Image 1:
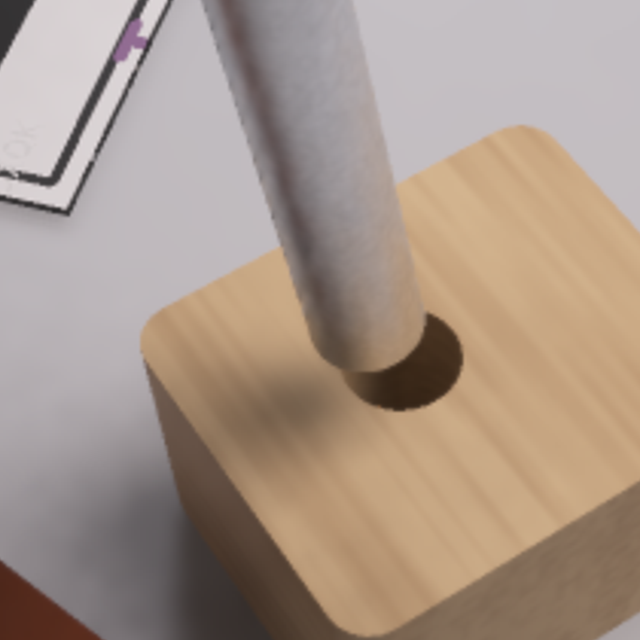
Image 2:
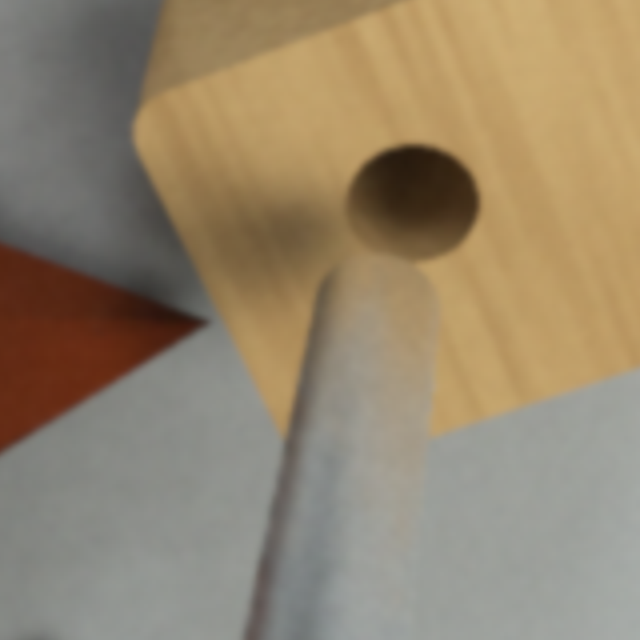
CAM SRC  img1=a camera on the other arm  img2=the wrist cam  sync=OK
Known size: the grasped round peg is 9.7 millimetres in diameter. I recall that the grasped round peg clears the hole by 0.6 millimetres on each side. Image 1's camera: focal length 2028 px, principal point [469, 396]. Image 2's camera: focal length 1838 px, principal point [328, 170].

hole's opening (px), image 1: [401, 358]
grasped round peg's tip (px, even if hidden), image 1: [369, 329]
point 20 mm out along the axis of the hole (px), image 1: [392, 219]
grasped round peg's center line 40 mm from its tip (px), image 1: [279, 4]
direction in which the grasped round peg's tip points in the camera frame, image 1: [0.11, 0.51, 0.85]
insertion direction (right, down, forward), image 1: [0.01, 0.54, 0.84]
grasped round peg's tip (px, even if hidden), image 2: [378, 301]
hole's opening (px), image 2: [412, 204]
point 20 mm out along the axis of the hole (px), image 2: [423, 332]
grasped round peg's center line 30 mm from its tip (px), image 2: [340, 545]
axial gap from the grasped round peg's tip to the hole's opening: 10.1 mm
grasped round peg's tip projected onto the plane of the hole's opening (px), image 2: [375, 239]
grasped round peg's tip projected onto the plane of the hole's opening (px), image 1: [374, 394]

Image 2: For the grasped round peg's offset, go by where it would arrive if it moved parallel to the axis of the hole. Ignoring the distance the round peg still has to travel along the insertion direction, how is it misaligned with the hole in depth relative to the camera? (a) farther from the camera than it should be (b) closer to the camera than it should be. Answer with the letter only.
a

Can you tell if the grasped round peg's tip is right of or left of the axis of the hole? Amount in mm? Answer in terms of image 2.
left, 3.2 mm

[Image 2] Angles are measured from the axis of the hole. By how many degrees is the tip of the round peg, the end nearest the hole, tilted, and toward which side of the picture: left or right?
6° to the right

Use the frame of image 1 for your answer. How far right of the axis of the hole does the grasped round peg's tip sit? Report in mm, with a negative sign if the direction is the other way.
-2.6

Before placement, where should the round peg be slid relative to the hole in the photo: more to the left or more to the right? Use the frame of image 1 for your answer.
It should be slid more to the right.
